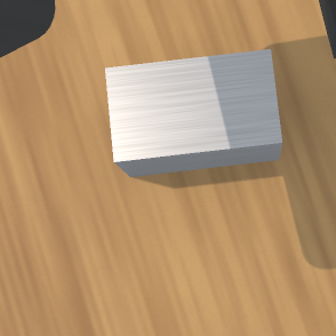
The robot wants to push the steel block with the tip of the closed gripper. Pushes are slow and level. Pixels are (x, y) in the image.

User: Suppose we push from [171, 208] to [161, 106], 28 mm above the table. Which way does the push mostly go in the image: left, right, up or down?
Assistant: up

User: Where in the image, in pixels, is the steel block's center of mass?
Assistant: [196, 116]

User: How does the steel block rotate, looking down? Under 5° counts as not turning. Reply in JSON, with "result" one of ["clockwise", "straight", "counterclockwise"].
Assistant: {"result": "clockwise"}
